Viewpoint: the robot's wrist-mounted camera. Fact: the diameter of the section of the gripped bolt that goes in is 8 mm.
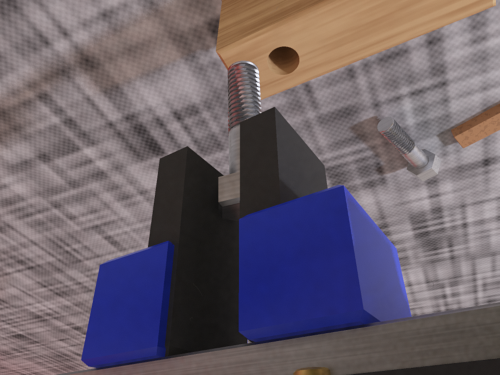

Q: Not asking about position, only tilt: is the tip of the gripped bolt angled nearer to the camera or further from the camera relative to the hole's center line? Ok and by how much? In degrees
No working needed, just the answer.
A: 15.6° nearer
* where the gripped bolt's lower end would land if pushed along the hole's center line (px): [243, 55]
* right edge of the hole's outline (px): [299, 60]

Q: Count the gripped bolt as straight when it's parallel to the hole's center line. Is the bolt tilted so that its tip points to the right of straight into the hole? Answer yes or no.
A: no

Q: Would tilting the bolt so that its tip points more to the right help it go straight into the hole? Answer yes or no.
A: yes
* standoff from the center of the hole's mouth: 7.3 mm
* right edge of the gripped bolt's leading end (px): [258, 70]
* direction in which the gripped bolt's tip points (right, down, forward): [-0.04, -0.90, 0.43]

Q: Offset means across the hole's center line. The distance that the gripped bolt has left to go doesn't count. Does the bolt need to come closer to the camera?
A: No.
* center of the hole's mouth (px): [283, 61]
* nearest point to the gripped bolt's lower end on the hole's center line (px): [284, 77]
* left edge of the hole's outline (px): [267, 61]
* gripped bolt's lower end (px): [243, 70]
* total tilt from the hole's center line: 15.8°
